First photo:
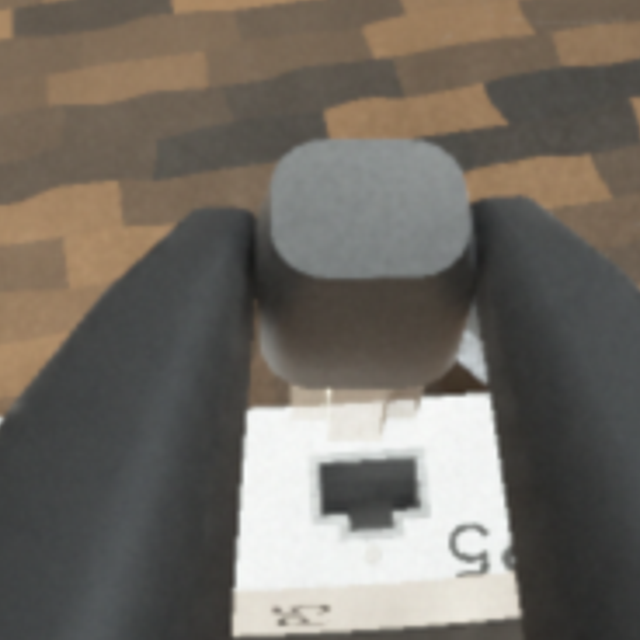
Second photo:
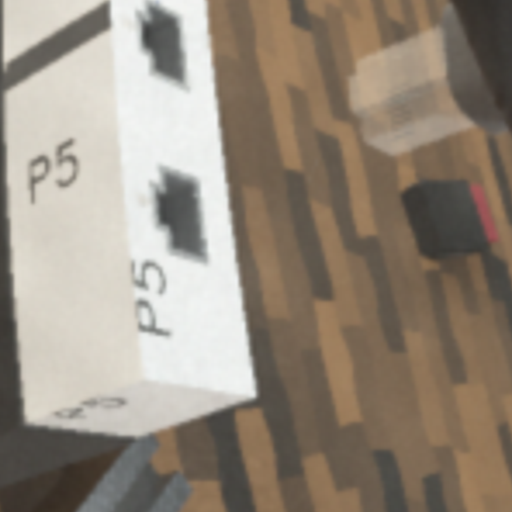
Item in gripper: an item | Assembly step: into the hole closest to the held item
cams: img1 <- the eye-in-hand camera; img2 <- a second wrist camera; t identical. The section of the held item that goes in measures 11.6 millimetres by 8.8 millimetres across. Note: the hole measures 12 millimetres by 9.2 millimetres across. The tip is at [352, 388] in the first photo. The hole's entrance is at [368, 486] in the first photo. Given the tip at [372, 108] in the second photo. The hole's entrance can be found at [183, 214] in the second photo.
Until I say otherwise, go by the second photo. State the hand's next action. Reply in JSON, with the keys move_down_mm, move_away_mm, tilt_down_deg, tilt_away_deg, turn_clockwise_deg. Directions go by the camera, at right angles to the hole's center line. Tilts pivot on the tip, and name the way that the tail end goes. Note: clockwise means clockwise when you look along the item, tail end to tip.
{"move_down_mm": 2.4, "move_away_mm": 2.0, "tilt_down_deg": -3, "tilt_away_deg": 3, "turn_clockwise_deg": -2}
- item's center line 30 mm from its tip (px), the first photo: [367, 225]
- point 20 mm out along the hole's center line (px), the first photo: [366, 424]
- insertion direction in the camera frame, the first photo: [0.04, 0.64, 0.77]
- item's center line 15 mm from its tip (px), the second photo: [470, 70]
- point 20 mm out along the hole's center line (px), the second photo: [288, 166]
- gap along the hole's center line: 36.4 mm
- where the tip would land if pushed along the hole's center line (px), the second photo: [169, 203]
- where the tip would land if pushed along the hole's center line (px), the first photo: [360, 508]
